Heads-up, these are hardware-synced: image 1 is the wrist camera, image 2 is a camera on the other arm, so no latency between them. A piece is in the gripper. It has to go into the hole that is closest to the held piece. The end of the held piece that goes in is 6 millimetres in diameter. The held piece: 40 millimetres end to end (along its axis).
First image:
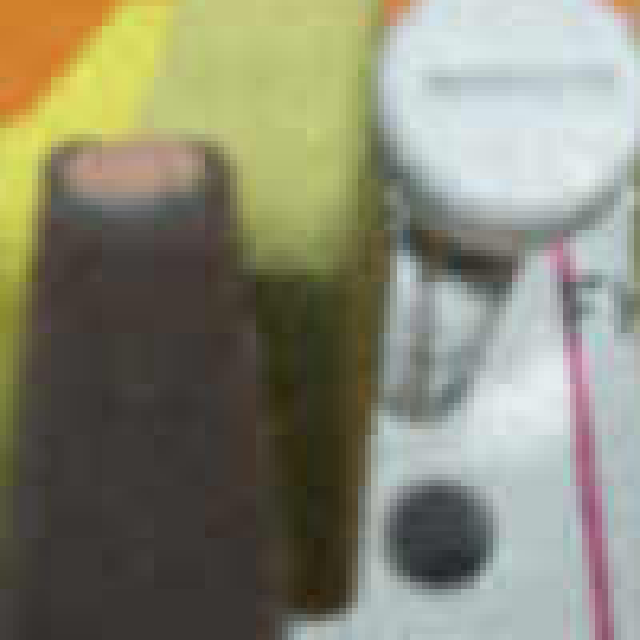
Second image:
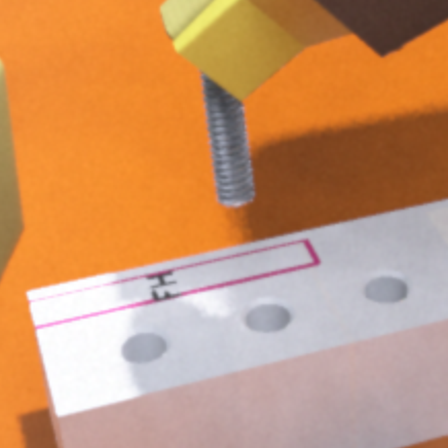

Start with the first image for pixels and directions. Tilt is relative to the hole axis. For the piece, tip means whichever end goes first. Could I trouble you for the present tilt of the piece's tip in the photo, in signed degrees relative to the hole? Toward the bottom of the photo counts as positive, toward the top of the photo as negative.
+2°

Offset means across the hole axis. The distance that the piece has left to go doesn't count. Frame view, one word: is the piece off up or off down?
up

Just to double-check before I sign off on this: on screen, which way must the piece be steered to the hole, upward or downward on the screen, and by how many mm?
Downward, 4 mm

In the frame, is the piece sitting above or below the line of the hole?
Above

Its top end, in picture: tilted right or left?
right

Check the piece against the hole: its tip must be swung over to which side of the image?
Right
